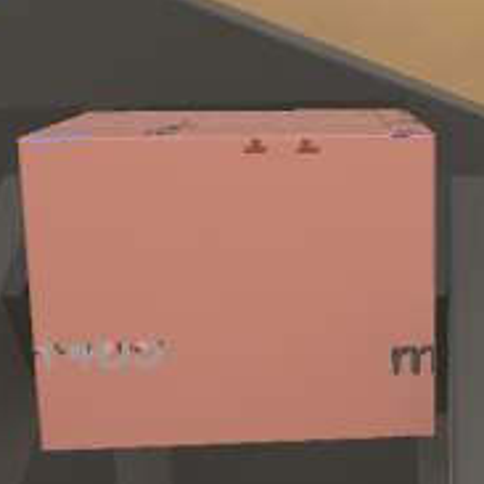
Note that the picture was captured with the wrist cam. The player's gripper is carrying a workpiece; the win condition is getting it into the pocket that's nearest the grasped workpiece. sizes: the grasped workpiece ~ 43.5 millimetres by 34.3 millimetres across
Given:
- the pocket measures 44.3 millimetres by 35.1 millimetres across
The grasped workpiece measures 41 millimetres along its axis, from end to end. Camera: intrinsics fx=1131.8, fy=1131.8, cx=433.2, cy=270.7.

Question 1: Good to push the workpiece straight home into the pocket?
No. Swing the workpiece's back end 6.3 deg left, pivoting on its leading end. Then slide it straight in.
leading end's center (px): (253, 231)
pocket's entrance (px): (265, 217)
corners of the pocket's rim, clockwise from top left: (111, 105), (407, 98), (413, 325), (130, 331)
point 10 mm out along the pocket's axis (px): (255, 229)
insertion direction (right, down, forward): [0.00, -0.22, 0.98]
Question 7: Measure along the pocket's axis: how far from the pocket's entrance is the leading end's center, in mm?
Unclear from nearly end-on: about 0 to 18 mm. A look from the side would help.
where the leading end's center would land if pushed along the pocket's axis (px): (264, 217)
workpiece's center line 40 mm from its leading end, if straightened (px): (195, 297)
